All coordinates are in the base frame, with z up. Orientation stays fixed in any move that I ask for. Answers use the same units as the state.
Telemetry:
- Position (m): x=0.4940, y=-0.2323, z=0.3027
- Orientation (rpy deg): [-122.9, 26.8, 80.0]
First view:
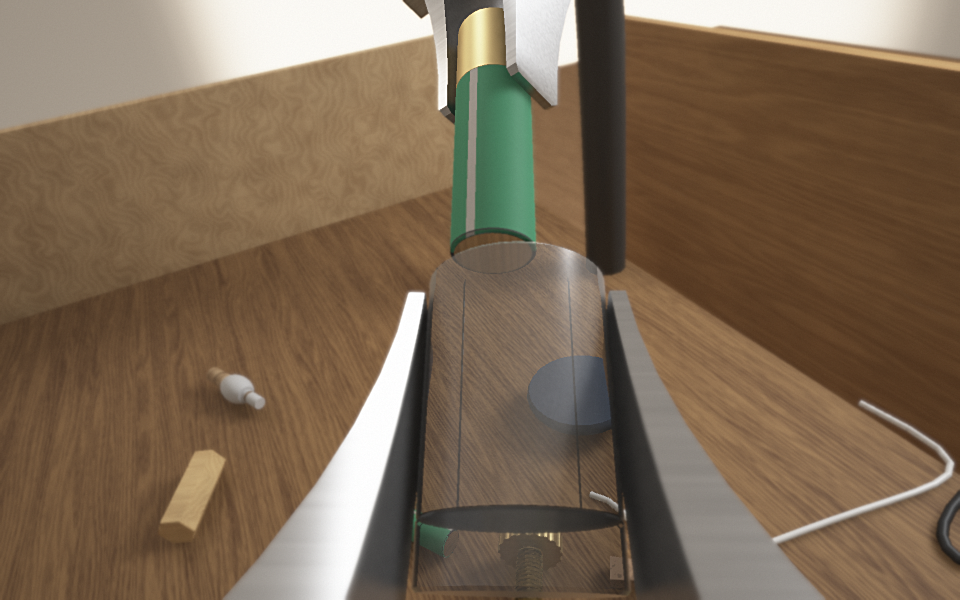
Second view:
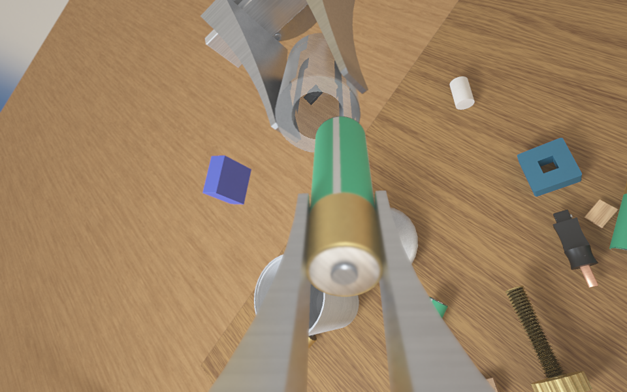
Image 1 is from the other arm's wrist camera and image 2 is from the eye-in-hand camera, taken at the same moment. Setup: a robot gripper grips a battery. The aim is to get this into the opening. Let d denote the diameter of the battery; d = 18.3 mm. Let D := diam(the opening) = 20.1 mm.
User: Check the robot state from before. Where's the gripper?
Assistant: x=0.4940, y=-0.2323, z=0.3027
